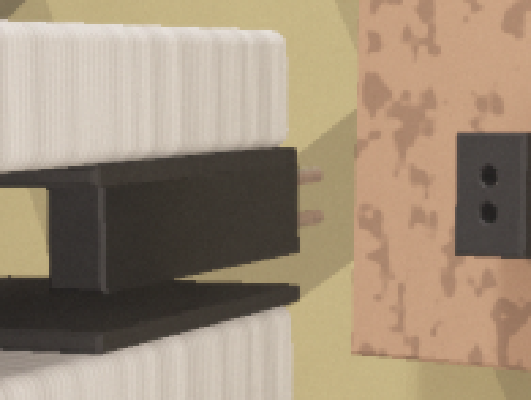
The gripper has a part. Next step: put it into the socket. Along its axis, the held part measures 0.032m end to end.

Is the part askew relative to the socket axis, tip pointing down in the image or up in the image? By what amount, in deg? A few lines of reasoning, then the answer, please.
Tip at (316, 195)
30 mm back along its center line: (95, 229)
If it were straight, that would be at (11, 196)
The difference has a component of 32.6 px down in the image
At about 14.78 px/mm, that's 32.6 / 14.78 = 2.2 mm
Its tail end leans asin(2.2 / 30) = 4° that way, so its tip points up in the image
Answer: 4° up
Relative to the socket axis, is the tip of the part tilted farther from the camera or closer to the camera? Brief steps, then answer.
If it were straight, the part would be seen about 43° from end-on
It's seen about 29° from end-on
Its tail end leans 43 - 29 = 14° closer to the camera, so its tip points farther from the camera
Answer: Farther
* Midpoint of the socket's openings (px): (487, 194)
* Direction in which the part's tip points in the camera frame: [0.32, -0.02, 0.95]
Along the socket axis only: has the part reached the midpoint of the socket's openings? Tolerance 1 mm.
No
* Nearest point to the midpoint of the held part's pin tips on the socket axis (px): (316, 194)
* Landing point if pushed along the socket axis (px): (487, 195)
